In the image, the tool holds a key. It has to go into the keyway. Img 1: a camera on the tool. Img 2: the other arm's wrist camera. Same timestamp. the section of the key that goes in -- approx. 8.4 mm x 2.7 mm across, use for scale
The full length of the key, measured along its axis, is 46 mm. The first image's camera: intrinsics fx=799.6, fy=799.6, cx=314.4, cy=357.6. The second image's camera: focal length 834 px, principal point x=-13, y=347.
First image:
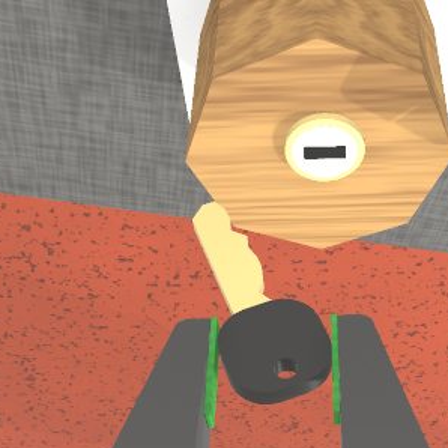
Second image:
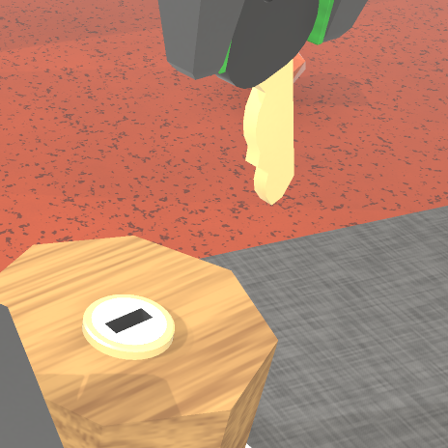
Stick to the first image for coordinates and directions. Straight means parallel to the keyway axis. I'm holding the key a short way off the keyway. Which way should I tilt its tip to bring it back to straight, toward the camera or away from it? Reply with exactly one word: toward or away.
toward

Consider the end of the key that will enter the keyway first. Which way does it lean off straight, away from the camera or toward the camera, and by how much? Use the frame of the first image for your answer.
Away from the camera, 3°

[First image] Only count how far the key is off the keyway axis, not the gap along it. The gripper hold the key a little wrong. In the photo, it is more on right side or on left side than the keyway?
Left side

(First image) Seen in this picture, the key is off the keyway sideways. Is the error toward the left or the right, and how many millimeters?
Toward the left, 23.3 mm

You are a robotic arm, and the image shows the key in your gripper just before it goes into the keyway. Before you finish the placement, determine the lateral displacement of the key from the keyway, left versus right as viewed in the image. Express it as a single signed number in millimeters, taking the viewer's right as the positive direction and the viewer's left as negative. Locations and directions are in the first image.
-23.3 mm

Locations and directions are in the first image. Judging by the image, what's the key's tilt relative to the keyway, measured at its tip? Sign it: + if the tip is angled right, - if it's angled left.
-21°

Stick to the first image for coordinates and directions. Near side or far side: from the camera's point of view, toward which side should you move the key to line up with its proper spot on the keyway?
Far side

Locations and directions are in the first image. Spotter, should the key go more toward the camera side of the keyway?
No
